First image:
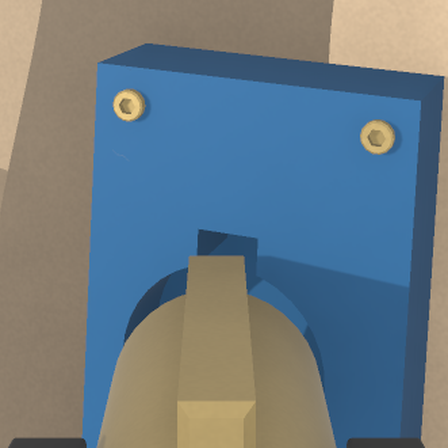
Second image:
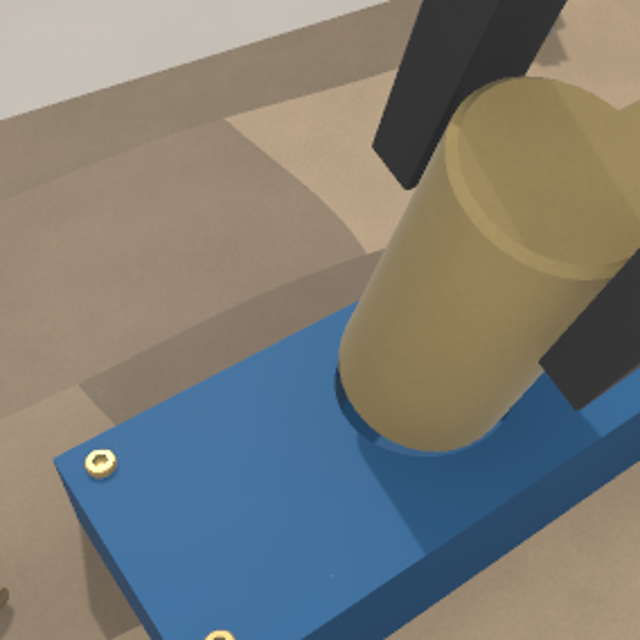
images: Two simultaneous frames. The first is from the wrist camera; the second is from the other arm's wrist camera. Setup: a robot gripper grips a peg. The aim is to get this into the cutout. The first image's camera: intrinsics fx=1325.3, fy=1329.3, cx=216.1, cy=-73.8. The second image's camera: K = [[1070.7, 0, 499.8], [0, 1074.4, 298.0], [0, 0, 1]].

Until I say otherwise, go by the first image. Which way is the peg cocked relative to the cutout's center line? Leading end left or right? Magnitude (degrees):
Left, 19 degrees

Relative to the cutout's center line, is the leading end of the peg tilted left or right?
Left

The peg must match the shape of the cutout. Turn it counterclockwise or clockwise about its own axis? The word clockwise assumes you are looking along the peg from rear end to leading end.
Clockwise

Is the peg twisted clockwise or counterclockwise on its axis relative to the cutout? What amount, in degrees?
Counterclockwise, 4 degrees

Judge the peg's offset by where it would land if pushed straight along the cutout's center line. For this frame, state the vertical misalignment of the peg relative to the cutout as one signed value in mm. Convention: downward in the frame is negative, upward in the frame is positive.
-1.2 mm

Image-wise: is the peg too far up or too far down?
Too far down

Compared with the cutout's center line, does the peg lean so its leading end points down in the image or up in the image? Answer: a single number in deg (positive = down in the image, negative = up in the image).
4

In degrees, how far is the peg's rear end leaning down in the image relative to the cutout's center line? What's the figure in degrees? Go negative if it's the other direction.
-4
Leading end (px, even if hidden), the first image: [216, 391]
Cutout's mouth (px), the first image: [221, 369]
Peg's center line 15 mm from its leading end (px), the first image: [216, 432]
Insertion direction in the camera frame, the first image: [0.33, -0.07, 0.94]
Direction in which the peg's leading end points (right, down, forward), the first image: [0.00, 0.00, 1.00]
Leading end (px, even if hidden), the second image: [424, 369]
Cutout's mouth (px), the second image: [426, 379]
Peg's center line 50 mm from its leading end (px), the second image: [536, 208]
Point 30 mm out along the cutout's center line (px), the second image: [431, 257]
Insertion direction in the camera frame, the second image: [-0.08, 0.66, 0.75]
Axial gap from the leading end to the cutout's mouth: 4.6 mm
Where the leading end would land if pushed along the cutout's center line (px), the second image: [423, 386]
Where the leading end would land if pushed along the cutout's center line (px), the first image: [227, 379]

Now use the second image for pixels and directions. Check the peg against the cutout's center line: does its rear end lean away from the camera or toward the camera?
Toward

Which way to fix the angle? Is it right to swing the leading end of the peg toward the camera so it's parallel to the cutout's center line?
Yes
